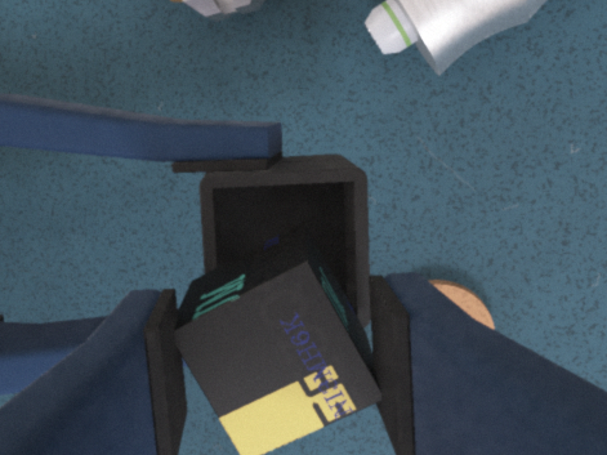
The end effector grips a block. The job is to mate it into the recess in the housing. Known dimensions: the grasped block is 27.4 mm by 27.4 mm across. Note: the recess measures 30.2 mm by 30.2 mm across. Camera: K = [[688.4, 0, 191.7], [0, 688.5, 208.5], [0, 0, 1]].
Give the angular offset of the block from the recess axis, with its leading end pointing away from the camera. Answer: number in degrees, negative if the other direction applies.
-1

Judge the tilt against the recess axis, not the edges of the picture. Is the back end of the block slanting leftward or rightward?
It slants leftward.

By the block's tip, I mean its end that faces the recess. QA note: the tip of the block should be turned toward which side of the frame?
Left

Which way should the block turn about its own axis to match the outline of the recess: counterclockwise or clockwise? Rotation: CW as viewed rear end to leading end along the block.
Clockwise

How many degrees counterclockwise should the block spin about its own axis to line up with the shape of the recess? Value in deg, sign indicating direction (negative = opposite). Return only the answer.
-26

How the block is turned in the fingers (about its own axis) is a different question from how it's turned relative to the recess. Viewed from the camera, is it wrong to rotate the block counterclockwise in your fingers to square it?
Yes

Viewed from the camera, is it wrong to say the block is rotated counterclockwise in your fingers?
No

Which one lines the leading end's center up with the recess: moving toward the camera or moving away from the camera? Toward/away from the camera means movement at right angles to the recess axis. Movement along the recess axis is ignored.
Toward

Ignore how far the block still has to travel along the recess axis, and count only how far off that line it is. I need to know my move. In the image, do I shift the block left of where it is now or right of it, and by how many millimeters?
Right of it, 3.1 mm

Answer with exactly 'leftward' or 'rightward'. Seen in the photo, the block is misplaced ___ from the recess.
leftward
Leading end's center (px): (278, 306)
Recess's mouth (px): (285, 253)
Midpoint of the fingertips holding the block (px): (275, 345)
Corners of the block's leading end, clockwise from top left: (191, 280), (303, 221), (365, 332), (253, 385)
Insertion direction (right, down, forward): [0.09, -0.16, 0.98]
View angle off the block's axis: 19°
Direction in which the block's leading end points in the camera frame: [0.14, -0.19, 0.97]

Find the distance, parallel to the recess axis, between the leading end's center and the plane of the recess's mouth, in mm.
Unclear from nearly end-on: about 0 to 7 mm. A look from the side would settle it.
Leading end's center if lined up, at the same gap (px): (286, 257)
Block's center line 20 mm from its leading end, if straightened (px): (281, 338)
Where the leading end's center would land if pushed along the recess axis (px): (277, 301)
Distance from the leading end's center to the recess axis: 10.9 mm
